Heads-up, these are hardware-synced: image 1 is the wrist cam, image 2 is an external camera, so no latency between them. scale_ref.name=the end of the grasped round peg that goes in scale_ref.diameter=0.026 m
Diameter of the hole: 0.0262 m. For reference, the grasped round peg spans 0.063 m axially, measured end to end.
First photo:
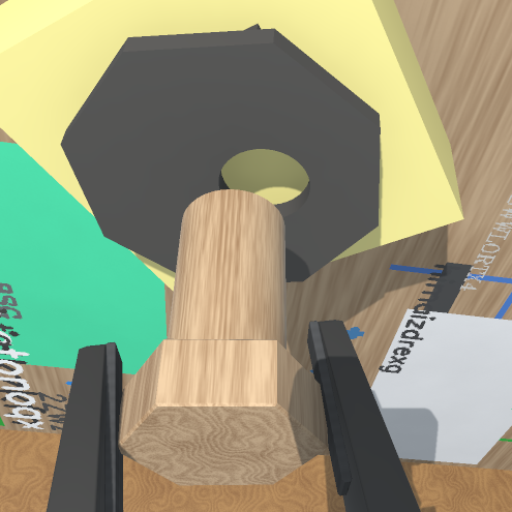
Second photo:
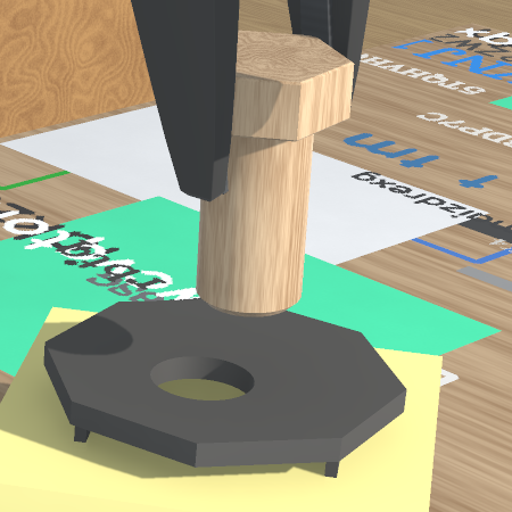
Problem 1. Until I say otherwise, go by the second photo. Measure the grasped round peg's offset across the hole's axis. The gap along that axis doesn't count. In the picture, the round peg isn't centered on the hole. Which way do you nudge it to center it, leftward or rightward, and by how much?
Leftward, 9.5 mm
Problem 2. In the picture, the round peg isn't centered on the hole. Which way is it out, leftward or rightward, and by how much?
Rightward, 9.5 mm
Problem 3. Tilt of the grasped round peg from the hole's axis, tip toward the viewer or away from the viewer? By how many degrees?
2.3° away
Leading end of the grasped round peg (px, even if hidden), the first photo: (234, 222)
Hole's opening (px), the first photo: (264, 186)
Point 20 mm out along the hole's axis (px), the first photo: (260, 236)
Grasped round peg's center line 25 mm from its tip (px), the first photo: (230, 299)
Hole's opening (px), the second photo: (202, 378)
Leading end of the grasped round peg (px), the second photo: (248, 298)
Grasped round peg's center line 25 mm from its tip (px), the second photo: (254, 204)
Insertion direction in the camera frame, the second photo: [-0.03, 0.92, 0.39]
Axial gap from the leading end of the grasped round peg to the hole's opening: 22.3 mm
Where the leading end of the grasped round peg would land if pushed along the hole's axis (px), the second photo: (240, 379)
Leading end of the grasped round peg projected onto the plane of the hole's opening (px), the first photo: (241, 165)
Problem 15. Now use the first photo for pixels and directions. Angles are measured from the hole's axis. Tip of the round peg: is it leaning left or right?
Left.
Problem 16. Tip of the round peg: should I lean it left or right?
Right.
